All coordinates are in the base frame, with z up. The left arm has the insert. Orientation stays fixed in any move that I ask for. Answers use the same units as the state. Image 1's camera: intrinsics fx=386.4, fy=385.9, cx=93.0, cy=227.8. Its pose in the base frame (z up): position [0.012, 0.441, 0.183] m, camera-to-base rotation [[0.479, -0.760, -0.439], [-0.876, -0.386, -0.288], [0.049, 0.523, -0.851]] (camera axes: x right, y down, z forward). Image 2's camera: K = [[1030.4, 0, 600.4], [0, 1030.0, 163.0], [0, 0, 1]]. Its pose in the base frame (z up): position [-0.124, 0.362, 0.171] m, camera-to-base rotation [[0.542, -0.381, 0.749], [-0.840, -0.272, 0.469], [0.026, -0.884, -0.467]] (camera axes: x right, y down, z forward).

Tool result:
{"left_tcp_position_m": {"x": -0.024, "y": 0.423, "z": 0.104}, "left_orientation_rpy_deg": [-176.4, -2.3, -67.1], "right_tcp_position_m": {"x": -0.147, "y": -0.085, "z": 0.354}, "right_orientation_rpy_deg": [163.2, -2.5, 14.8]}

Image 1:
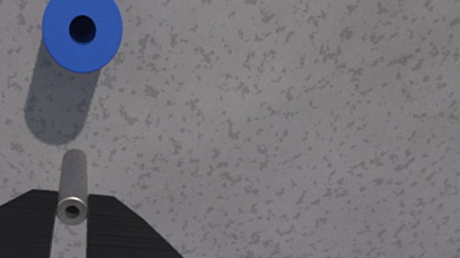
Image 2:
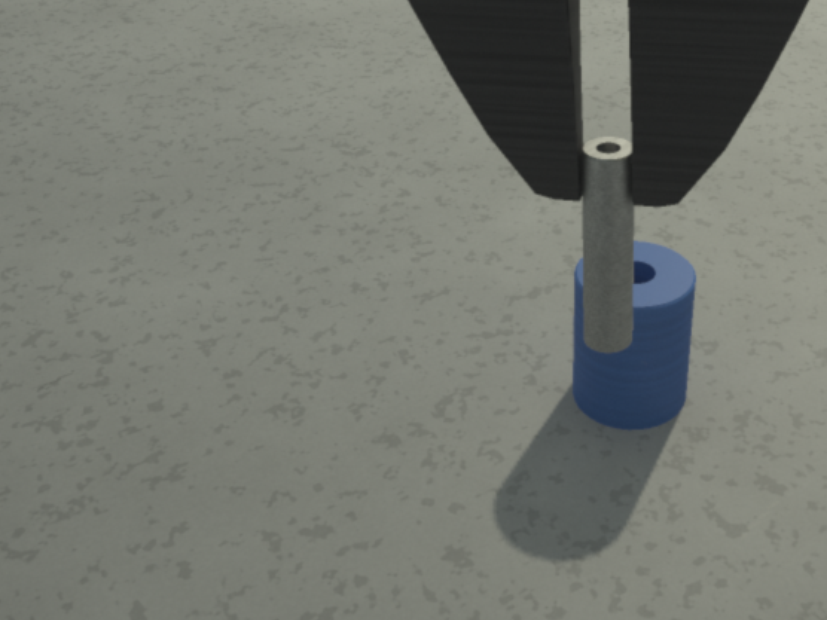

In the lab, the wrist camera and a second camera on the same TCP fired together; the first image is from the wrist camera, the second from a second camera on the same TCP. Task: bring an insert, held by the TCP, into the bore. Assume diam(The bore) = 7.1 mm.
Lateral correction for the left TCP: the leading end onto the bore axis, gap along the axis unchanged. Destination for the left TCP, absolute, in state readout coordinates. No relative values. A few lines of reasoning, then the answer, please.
Now at {"x": -0.024, "y": 0.423, "z": 0.104}
Move by {"x": 0.029, "y": 0.013, "z": 0.000}
x: -0.024 + 0.029 = 0.005
y: 0.423 + 0.013 = 0.436
z: 0.104 + 0.000 = 0.104
Final answer: {"x": 0.005, "y": 0.436, "z": 0.104}
